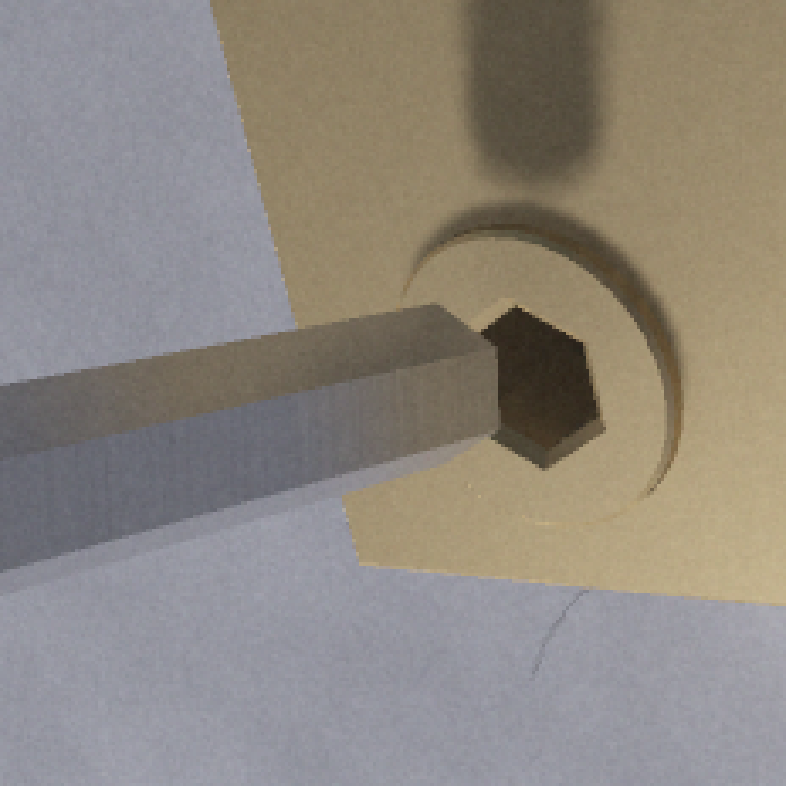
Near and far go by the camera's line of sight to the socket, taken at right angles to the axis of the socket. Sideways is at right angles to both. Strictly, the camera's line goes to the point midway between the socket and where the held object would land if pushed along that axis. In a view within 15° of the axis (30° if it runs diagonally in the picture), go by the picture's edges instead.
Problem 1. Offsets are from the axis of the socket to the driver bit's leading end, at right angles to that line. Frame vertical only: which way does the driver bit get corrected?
Toward the bottom
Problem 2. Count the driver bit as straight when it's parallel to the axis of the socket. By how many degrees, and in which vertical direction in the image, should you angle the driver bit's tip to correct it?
14° up
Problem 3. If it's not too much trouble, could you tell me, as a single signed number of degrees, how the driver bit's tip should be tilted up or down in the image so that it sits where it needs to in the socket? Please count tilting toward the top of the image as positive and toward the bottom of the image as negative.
+14°
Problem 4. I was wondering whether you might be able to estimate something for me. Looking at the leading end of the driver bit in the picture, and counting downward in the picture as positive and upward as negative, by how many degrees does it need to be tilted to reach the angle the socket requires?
-14°
